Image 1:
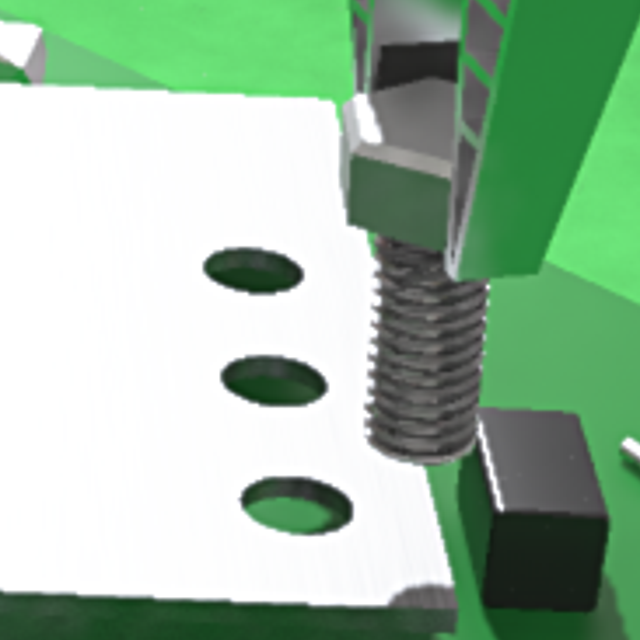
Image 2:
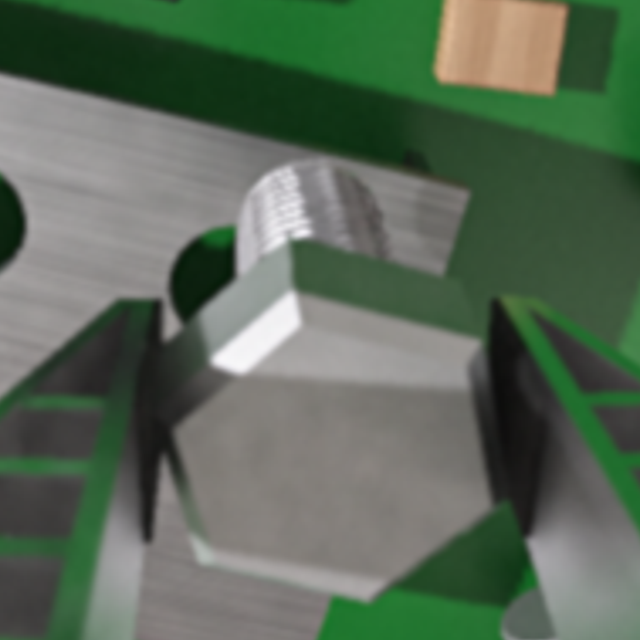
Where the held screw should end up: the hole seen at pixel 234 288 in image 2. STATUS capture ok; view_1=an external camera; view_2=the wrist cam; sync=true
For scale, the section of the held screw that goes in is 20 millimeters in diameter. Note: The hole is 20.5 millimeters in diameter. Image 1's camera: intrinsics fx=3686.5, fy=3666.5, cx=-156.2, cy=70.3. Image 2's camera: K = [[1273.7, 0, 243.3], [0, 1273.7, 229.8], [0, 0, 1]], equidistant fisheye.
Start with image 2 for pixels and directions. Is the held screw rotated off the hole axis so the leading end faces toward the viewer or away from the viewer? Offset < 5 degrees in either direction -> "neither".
neither
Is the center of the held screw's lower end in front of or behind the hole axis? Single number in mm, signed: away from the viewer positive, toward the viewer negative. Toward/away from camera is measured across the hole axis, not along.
-15.8
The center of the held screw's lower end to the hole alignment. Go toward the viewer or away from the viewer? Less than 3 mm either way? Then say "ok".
Away
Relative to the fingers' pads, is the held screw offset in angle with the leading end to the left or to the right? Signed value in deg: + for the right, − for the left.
0
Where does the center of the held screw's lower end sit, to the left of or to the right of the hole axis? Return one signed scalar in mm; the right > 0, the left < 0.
11.5
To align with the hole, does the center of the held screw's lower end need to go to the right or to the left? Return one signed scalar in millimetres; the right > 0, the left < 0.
-11.5
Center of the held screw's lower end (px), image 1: [419, 438]
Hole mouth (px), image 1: [297, 504]
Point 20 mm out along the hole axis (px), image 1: [308, 406]
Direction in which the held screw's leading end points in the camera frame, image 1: [0.01, 0.90, 0.43]
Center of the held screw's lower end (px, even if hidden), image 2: [310, 225]
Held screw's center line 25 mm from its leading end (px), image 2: [318, 303]
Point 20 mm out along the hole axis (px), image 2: [233, 340]
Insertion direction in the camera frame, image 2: [0.00, -0.33, 0.95]
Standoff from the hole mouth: 18.3 mm
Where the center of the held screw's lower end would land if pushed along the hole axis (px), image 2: [304, 186]
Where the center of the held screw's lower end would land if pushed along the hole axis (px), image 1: [407, 528]
